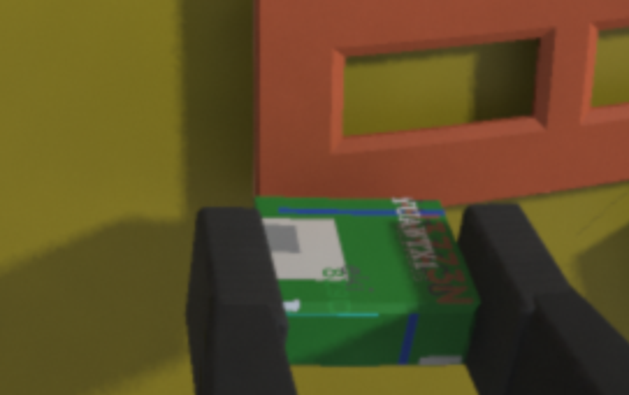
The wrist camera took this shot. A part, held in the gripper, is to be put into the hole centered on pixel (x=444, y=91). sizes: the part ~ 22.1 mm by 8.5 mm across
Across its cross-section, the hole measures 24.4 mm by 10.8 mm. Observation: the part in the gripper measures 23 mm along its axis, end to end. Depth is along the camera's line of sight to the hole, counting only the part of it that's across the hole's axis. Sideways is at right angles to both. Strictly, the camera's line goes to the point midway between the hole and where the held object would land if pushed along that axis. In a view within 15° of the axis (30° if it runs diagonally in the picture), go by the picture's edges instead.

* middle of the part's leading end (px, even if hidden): (342, 225)
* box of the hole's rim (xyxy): [343, 39, 543, 142]

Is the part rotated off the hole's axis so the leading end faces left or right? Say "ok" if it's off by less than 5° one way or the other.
ok

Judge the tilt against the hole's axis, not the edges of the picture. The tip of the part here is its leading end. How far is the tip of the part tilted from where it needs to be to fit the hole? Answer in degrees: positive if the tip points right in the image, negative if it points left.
+3°

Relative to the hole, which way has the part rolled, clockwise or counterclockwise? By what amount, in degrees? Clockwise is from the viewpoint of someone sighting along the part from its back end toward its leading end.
clockwise, 6°

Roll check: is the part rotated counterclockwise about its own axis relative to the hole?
no

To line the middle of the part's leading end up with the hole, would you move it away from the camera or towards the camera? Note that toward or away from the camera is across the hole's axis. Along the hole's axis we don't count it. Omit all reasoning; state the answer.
towards

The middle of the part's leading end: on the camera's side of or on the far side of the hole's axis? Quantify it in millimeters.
far side, 8.2 mm
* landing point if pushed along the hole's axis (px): (337, 211)
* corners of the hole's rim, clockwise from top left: (345, 59), (543, 39), (536, 120), (343, 142)
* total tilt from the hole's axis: 3°
